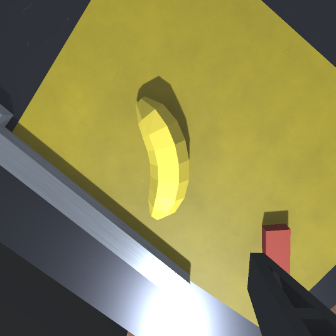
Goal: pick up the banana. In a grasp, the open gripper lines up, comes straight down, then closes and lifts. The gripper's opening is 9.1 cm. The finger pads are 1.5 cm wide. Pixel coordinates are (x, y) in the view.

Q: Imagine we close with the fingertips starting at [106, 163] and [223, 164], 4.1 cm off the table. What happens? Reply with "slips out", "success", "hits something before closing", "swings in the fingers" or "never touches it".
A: never touches it
